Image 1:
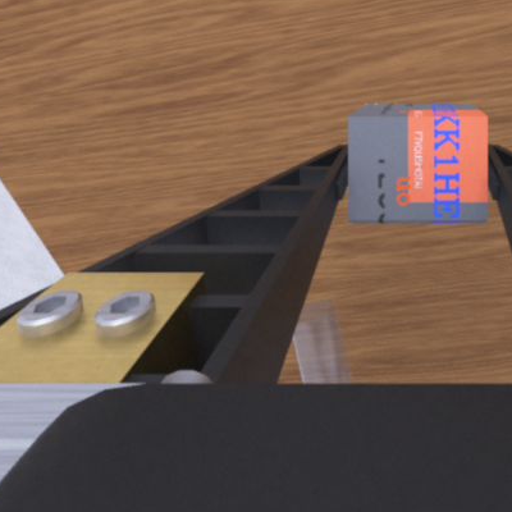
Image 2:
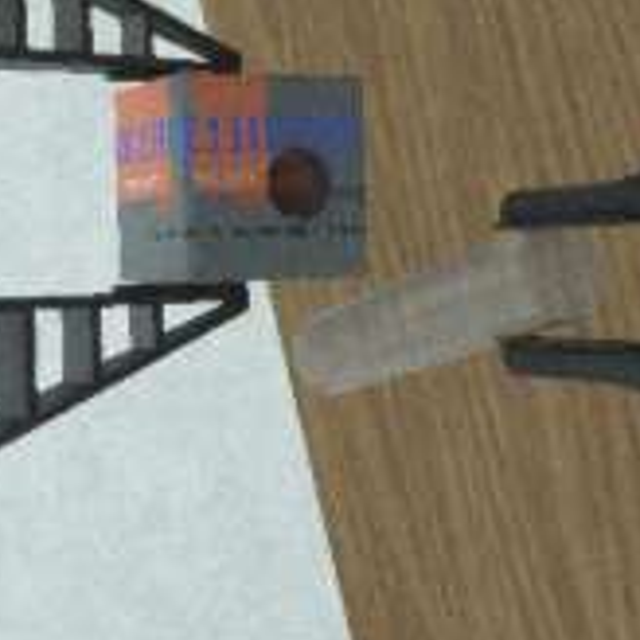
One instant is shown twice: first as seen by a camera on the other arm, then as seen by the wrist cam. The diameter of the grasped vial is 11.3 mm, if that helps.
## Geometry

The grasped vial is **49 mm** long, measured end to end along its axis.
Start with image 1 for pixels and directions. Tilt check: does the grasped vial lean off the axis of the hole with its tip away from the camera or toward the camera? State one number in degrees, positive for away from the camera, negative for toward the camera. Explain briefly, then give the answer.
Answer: Tip at [311, 310]
10 mm back along its center line: [320, 349]
If it were straight, that would be at [311, 350]
The difference has a component of 0.9 px toward the camera
At about 2.52 px/mm, that's 0.9 / 2.52 = 0.4 mm
Its rear end leans asin(0.4 / 10) = 2° that way, so its tip points away from the camera
Final answer: +2
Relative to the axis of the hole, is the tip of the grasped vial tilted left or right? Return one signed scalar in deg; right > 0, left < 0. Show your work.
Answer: Tip at [311, 310]
10 mm back along its center line: [320, 349]
If it were straight, that would be at [311, 350]
The difference has a component of 9.2 px right
At about 4.07 px/mm, that's 9.2 / 4.07 = 2.3 mm
Its rear end leans asin(2.3 / 10) = 13° that way, so its tip points left
Final answer: -13
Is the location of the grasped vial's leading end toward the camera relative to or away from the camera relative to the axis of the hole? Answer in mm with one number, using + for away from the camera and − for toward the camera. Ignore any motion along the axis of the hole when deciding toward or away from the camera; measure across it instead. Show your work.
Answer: Image 1: tip at [311, 310], hole at [414, 199]
Image 2: tip at [323, 354], hole at [299, 183]
Let g be the gap along the axis, d the offset away from image 1's camera, and s the offset to the right in image 1
s ≈ -27.0 mm
In image 1 it looks 26.7 mm out along the axis: 0.96 g - 0.29 d - 0.03 s = 26.7
In image 2 it looks 0.5 mm out along the axis: 0.54 g + 0.82 d + 0.19 s = 0.5
Solving: g = 24.2 mm, d = -9.1 mm
Final answer: -9.1
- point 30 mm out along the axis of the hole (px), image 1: [414, 307]
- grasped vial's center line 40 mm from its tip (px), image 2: [507, 290]
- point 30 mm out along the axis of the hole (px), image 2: [416, 169]
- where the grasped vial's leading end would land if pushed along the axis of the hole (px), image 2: [236, 348]
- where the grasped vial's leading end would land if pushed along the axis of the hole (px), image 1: [311, 214]
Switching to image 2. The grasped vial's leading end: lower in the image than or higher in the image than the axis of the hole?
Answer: lower
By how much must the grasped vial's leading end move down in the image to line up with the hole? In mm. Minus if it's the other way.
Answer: -25.7
